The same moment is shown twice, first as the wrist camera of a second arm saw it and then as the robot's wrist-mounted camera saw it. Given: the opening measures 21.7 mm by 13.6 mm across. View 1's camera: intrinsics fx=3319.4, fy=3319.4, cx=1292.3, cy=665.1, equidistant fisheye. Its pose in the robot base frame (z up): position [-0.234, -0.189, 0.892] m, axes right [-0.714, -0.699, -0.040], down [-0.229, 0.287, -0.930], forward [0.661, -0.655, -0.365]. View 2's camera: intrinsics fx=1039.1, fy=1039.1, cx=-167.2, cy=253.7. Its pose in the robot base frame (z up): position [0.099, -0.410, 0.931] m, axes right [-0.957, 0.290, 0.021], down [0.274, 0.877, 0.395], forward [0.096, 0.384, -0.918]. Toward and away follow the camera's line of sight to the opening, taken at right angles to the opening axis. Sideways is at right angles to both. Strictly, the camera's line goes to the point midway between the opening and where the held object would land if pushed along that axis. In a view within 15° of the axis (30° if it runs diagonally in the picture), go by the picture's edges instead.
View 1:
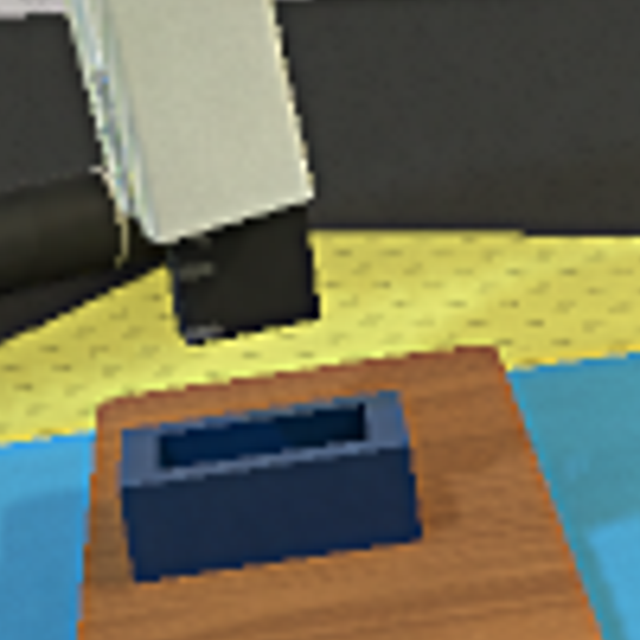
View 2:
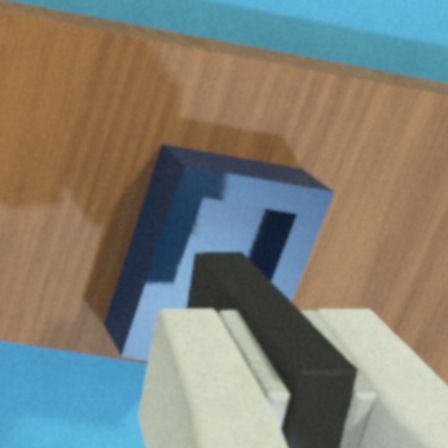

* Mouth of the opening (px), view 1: (262, 436)
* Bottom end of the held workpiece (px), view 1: (249, 327)
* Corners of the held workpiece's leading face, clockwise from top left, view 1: (177, 334), (309, 307), (322, 320), (187, 348)
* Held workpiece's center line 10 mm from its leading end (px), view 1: (236, 233)
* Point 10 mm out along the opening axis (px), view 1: (248, 342)
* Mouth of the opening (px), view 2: (224, 277)
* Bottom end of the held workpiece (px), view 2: (209, 300)
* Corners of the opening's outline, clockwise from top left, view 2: (203, 197), (297, 213), (244, 351), (155, 337)
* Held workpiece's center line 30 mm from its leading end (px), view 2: (314, 428)
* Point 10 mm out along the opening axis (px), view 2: (252, 308)
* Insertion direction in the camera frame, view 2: [-0.02, -0.40, 0.92]
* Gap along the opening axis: 10.0 mm
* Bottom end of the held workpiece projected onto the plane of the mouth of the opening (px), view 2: (183, 269)
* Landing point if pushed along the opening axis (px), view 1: (262, 420)

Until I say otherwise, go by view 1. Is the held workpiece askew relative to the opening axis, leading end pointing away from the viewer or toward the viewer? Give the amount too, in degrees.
Away, 1°

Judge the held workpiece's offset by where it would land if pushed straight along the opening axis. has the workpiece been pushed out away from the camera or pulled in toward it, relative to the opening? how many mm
pushed out away from the camera, 6.1 mm

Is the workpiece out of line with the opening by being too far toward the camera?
No

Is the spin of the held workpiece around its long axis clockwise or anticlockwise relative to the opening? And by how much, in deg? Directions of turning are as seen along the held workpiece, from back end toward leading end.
Anticlockwise, 11°

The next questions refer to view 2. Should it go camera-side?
No.

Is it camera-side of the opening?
Yes.
